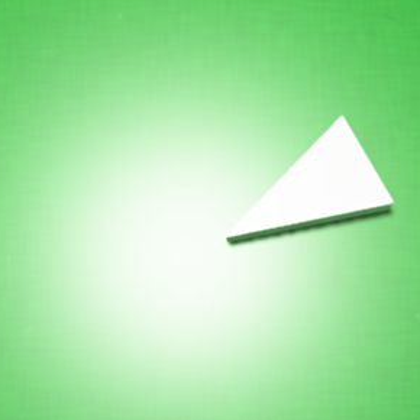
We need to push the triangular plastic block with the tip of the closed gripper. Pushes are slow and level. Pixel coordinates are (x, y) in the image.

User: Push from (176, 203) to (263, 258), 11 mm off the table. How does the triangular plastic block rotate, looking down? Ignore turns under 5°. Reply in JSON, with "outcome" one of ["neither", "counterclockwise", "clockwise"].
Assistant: {"outcome": "counterclockwise"}
